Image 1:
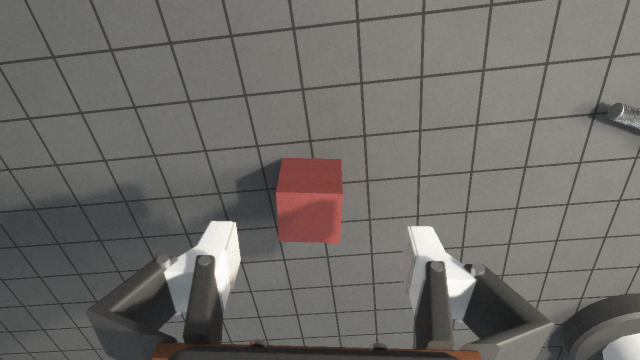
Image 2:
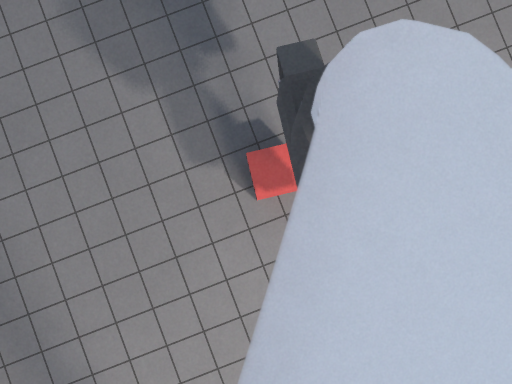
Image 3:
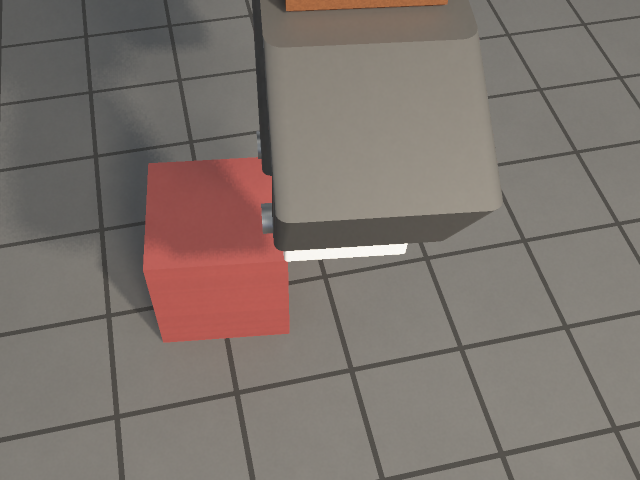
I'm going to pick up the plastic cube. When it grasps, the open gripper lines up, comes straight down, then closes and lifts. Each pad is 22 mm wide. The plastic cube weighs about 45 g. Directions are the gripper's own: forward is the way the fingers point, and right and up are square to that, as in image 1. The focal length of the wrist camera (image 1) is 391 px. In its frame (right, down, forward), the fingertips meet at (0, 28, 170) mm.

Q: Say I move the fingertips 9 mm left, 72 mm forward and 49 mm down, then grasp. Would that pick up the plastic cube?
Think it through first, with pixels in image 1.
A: Open fingertips: (253, 220) and (362, 223)
Their height above the table: 14 mm
Way in: clear.
The fingers overlap it by 23 mm from their tips.
Width at the pads: 36 mm
Once gripped, the pads press on it head-on.
Weight: about 45 g
Center of mass: (310, 199), 17 mm horizontally from the middle of where it's gripped
The pads can hold that.
Answer: Yes

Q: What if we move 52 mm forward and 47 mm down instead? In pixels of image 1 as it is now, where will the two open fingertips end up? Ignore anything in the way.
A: (262, 239) and (379, 242)

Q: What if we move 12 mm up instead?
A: (235, 219) and (407, 224)
